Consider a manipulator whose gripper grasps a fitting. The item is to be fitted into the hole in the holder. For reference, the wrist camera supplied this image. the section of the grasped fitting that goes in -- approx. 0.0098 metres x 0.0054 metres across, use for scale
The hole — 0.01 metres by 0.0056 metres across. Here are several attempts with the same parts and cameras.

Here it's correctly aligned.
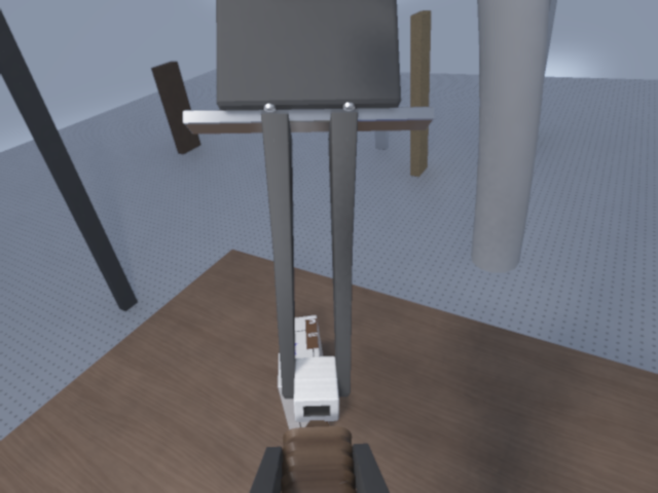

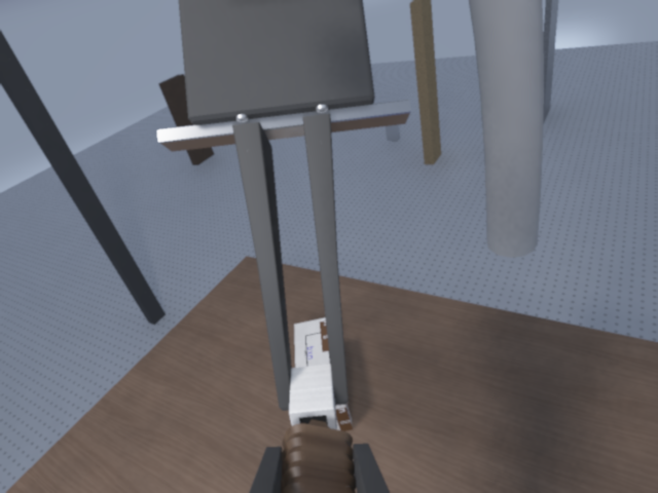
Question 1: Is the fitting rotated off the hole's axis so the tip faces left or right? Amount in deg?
right, 1°

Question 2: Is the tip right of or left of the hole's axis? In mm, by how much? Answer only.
right, 1 mm

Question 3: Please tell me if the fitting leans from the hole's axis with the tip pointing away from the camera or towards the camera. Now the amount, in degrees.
away, 2°
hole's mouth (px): [313, 421]
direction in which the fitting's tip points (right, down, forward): [-0.03, -0.47, 0.88]

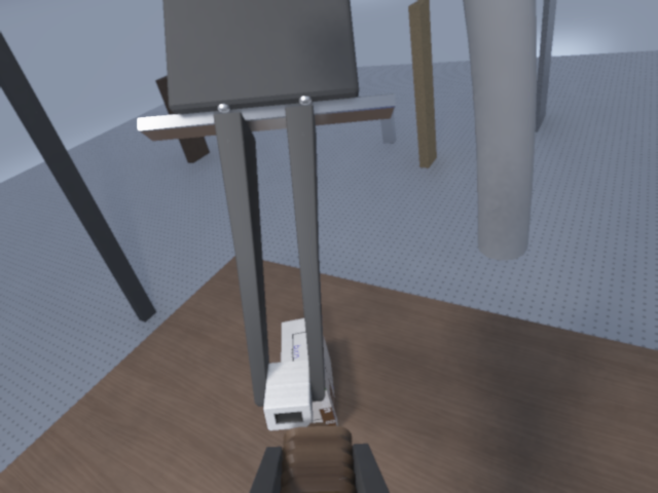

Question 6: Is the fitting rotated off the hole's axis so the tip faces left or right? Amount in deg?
right, 1°

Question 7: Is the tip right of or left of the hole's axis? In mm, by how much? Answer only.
right, 11 mm

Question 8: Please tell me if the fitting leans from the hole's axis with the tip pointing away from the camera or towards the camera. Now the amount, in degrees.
away, 5°
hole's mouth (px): [288, 417]
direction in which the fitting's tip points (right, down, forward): [-0.03, -0.41, 0.91]

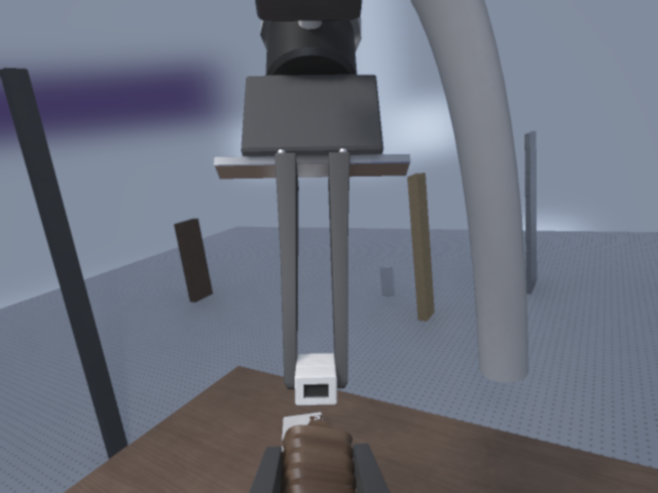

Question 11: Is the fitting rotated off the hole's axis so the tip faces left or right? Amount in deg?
left, 1°

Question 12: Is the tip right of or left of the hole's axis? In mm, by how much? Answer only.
0 mm

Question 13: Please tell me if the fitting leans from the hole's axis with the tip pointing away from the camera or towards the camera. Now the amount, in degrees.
towards, 20°
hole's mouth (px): [316, 390]
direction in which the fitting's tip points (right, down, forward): [-0.03, -0.49, 0.87]

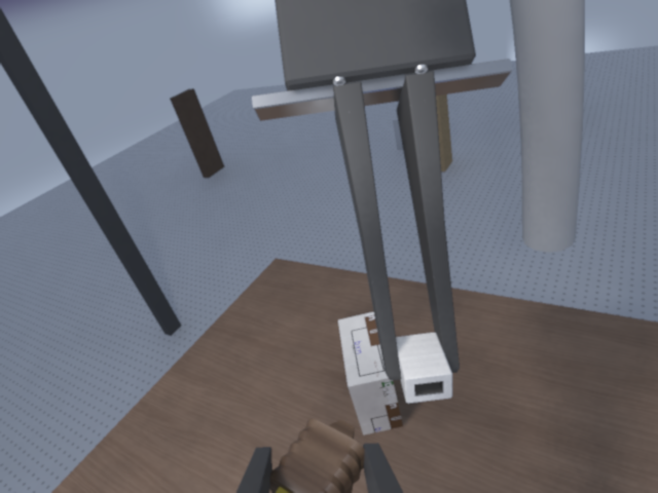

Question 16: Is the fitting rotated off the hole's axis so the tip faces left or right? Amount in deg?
right, 35°

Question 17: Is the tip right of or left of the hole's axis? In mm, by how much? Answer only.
left, 32 mm

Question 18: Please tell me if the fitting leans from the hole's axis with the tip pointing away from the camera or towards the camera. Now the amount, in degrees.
0°
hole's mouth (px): [429, 388]
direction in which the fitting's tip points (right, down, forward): [0.53, -0.50, 0.68]

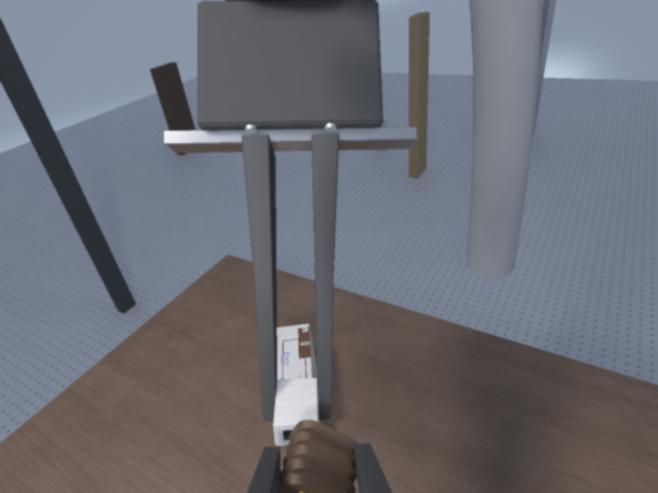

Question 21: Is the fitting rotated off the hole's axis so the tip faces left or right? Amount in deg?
right, 10°

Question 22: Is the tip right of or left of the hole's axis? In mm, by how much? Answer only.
right, 12 mm

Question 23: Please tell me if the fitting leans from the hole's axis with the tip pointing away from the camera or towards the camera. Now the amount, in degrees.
away, 5°
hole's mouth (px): [296, 435]
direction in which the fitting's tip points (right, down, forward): [0.14, -0.41, 0.90]

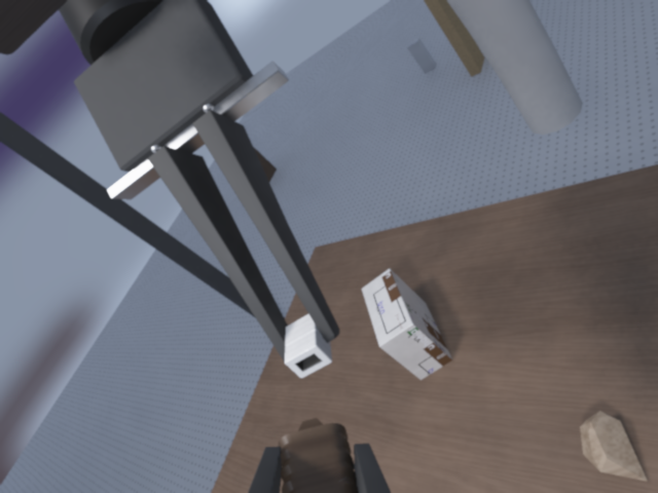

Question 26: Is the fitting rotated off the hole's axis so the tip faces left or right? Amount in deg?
left, 6°

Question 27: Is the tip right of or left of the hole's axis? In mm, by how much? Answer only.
0 mm

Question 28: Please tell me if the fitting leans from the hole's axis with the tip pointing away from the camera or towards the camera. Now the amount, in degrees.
towards, 2°
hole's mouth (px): [308, 362]
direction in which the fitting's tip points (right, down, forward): [-0.16, -0.53, 0.83]

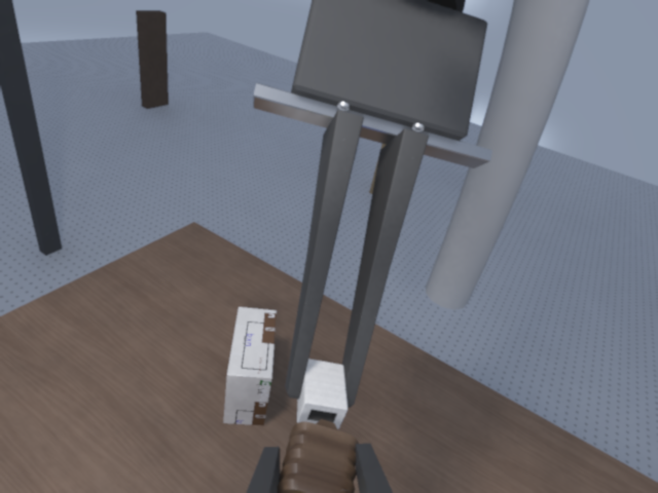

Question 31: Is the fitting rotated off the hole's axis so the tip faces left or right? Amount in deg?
right, 10°

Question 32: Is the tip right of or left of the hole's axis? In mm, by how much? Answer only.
right, 2 mm

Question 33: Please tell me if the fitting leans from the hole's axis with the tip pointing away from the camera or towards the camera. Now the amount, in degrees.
away, 2°
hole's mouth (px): [322, 416]
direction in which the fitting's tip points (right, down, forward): [0.15, -0.46, 0.87]
